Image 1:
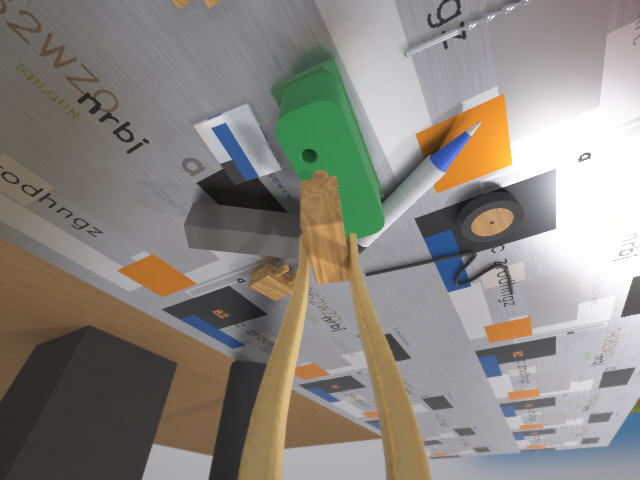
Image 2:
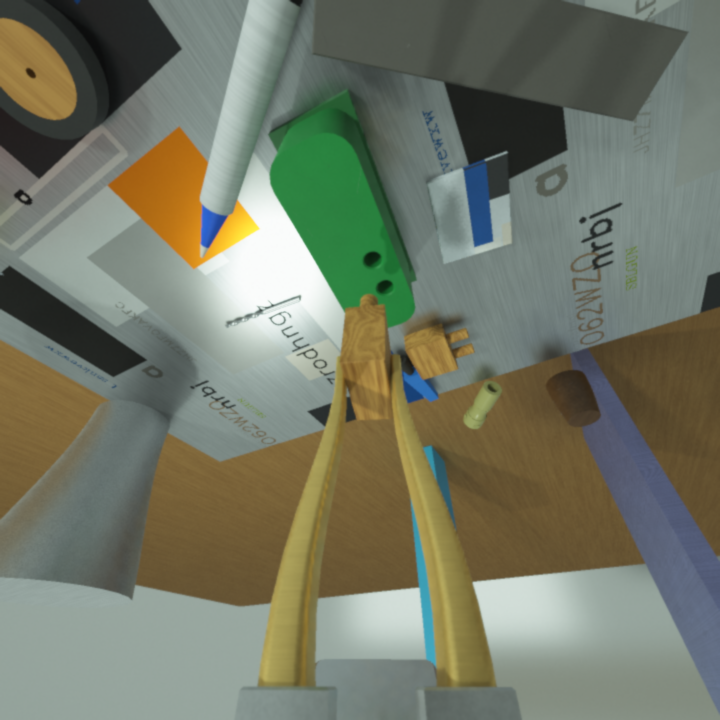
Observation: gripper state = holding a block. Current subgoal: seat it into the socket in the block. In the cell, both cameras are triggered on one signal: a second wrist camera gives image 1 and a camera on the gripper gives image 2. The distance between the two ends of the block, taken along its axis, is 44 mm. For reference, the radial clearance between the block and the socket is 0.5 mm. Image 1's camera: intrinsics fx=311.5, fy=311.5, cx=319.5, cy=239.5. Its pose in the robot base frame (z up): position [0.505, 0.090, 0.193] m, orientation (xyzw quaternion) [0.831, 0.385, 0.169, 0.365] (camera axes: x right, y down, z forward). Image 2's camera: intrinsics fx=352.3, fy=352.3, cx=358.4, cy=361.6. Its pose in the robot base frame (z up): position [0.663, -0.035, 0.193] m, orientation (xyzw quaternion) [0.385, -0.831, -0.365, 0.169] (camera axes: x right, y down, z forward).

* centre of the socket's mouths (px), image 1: (315, 168)
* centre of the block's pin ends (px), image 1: (322, 190)
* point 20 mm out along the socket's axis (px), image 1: (314, 190)
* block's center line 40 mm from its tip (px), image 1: (327, 249)
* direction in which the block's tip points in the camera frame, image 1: [-0.04, -0.72, 0.69]
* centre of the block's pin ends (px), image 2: (371, 315)
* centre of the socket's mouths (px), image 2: (379, 274)
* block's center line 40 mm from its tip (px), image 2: (369, 384)
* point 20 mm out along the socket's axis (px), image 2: (381, 299)
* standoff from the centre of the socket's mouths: 25 mm
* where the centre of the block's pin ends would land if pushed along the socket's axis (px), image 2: (370, 282)
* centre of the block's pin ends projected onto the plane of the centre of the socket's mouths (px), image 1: (322, 161)

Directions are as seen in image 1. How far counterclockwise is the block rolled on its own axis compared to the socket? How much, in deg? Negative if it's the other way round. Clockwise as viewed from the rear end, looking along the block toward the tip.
-14

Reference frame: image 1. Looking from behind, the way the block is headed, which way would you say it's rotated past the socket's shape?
Clockwise.

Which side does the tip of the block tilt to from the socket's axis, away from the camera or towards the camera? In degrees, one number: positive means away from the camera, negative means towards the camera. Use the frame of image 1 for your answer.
+1

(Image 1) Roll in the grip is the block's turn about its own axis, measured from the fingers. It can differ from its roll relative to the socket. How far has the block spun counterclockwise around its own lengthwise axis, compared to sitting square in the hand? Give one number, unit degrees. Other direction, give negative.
+7

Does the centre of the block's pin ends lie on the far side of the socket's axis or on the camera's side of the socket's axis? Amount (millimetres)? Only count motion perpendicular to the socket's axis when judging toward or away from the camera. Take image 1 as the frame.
camera's side, 5 mm

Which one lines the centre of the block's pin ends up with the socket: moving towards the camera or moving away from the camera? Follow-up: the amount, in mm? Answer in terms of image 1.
away, 5 mm

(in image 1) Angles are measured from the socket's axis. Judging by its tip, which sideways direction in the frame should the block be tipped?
Right

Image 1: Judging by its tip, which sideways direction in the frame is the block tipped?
Left
